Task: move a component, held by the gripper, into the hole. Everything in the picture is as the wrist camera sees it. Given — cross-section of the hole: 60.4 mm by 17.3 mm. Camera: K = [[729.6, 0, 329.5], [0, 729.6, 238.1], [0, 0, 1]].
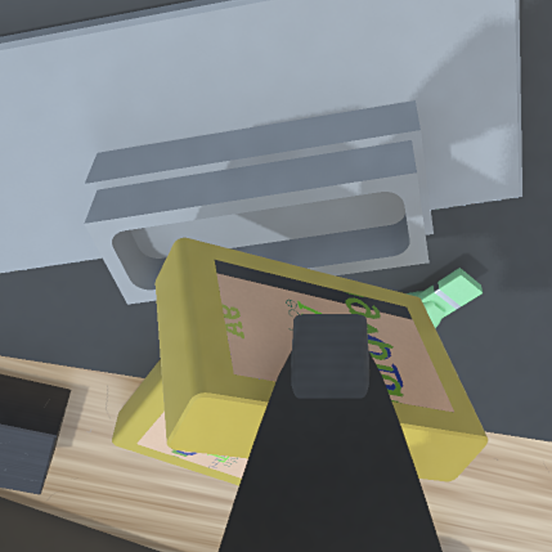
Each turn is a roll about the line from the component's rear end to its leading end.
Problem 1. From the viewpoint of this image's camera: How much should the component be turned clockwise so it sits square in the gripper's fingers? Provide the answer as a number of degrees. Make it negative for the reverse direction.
-28.2
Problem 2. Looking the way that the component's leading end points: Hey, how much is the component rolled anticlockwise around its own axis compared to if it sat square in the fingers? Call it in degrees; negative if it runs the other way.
-28.2
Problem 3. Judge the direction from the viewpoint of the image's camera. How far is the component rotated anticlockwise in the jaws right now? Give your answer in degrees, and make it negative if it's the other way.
-28.2
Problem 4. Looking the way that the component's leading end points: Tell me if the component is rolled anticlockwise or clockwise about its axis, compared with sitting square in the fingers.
Clockwise
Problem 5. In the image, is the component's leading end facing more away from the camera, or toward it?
Away
